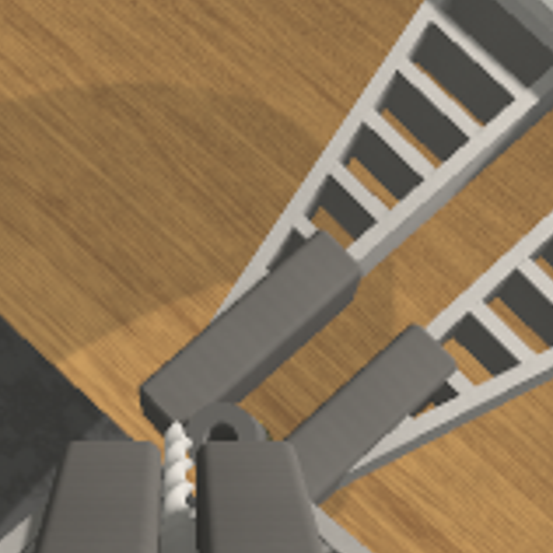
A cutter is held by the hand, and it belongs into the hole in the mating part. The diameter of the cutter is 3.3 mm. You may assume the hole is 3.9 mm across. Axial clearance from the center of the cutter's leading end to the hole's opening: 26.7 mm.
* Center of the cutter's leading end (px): (178, 435)
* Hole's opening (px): (221, 438)
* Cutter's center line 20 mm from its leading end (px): (178, 487)
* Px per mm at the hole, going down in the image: 7.4
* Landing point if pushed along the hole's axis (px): (209, 449)
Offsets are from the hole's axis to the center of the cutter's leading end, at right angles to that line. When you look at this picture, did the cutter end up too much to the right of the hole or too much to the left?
left
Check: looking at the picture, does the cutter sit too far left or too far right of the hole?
Too far left
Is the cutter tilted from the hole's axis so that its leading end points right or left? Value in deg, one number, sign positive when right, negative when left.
-9
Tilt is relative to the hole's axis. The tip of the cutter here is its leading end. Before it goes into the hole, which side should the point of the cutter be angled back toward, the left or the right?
It should be angled back toward the right.
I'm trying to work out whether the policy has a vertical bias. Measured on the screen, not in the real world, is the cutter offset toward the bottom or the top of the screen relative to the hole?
Bottom
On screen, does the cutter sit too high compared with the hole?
No
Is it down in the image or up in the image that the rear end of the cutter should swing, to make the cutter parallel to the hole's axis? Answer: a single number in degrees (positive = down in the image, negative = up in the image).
-20
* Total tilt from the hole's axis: 22°
